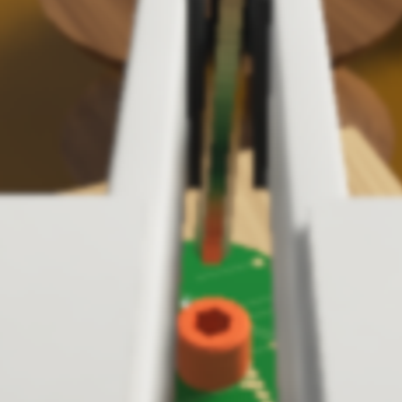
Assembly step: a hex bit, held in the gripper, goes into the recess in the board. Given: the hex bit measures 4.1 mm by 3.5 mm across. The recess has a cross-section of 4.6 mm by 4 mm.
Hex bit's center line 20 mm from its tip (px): [222, 107]
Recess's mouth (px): [212, 321]
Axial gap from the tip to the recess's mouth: 1.8 mm
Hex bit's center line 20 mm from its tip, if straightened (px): [208, 102]
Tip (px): [211, 253]
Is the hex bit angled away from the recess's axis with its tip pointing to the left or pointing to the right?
Left
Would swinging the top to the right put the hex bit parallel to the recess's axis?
No
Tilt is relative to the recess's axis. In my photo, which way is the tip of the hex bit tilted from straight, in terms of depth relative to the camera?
Away from the camera
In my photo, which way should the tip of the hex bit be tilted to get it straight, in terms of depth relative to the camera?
Toward the camera
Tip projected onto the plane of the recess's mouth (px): [211, 265]
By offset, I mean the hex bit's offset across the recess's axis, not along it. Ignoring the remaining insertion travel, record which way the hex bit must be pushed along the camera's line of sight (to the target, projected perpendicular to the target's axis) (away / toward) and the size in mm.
Toward, 8.6 mm
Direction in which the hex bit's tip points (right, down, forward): [-0.07, 0.86, 0.50]
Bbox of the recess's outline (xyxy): [192, 307, 232, 336]
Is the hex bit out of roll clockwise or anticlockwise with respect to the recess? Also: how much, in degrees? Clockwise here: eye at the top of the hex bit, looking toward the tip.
Unclear from this view: somewhere between 33.0° clockwise and 3.0° clockwise. A closer look or another angle would help.
